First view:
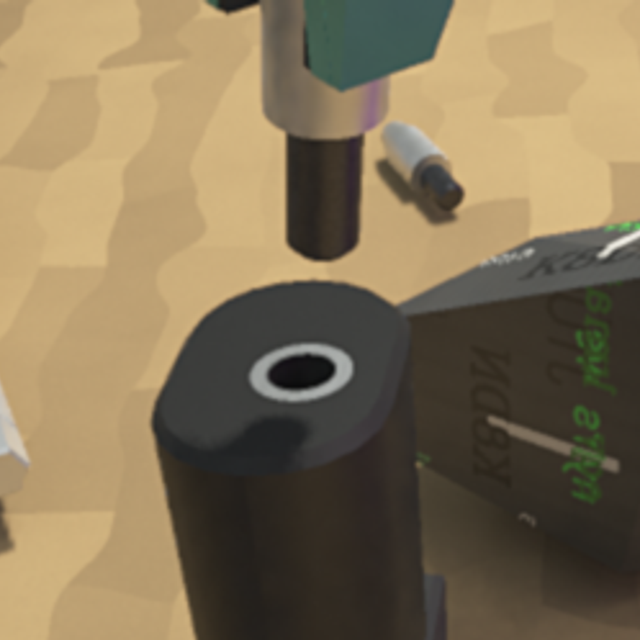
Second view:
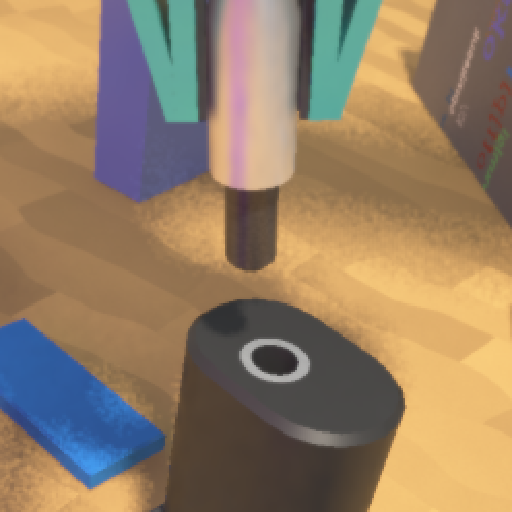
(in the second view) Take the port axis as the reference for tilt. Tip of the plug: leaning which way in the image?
Right

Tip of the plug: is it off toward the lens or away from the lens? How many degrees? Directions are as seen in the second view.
Away from the lens, 3°

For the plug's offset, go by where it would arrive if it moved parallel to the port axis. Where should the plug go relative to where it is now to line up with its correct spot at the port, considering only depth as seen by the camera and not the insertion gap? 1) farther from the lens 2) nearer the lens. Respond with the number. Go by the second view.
1

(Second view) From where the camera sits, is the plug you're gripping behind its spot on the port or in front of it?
In front

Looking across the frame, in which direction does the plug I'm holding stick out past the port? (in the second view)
To the left.
